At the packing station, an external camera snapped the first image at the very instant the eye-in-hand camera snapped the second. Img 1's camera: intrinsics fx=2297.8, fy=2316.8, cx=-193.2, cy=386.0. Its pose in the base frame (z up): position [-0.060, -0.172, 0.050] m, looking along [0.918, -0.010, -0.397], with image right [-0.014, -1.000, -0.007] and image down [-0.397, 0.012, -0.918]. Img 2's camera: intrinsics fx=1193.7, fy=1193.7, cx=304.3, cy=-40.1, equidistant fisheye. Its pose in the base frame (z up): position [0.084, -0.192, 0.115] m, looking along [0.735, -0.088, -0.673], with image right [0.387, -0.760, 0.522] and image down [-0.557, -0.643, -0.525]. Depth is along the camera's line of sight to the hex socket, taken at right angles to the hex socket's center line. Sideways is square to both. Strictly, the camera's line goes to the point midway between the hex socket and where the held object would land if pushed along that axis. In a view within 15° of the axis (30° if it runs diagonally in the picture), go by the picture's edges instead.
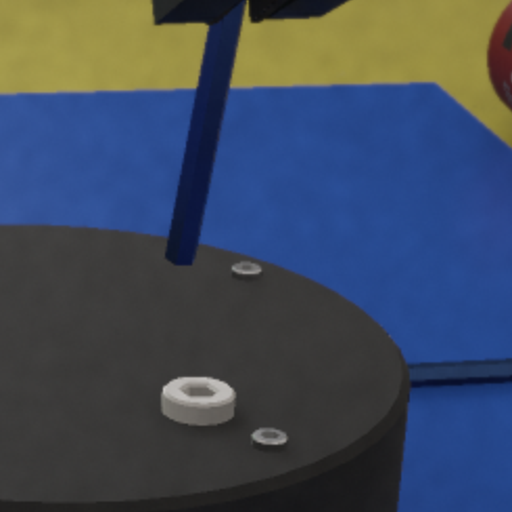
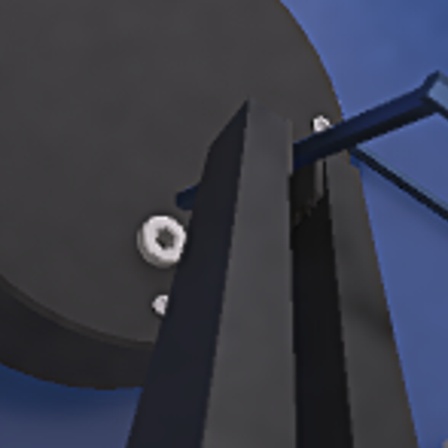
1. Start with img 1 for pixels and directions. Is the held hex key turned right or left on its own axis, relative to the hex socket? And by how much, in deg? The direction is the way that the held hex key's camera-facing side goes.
Can't tell exactly from this view: somewhere between 11.0° right and 41.0° right. I'd look again from closer, or from another side.

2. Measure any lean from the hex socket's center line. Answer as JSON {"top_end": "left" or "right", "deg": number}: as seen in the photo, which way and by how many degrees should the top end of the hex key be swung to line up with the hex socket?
{"top_end": "left", "deg": 6.4}

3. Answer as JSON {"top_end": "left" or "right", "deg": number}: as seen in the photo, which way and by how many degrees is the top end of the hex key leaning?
{"top_end": "right", "deg": 6.4}

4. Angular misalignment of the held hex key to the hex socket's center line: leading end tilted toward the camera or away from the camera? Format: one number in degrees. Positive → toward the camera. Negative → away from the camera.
-13.5

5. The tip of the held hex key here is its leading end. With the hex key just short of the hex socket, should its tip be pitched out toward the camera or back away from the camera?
Out toward the camera

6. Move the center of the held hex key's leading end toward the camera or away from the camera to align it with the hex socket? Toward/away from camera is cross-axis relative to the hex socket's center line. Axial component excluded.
Away
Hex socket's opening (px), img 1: (199, 389)
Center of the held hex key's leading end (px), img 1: (179, 258)
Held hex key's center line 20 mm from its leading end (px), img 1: (208, 112)
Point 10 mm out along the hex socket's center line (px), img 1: (204, 313)
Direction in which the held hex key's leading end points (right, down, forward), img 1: [-0.06, 0.79, 0.61]
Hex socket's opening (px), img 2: (166, 238)
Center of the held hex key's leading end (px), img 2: (184, 200)
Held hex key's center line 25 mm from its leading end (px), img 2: (247, 175)
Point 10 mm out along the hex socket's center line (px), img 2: (191, 218)
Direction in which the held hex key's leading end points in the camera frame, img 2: [-0.46, 0.33, 0.83]
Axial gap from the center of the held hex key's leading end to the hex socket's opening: 19 mm
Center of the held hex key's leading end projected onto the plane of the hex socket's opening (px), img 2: (137, 239)
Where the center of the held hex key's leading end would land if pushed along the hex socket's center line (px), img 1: (171, 403)

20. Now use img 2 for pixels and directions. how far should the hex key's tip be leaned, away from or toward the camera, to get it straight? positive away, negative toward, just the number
-13.0°

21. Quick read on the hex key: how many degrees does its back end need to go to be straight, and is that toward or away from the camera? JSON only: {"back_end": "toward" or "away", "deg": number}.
{"back_end": "away", "deg": 13.0}
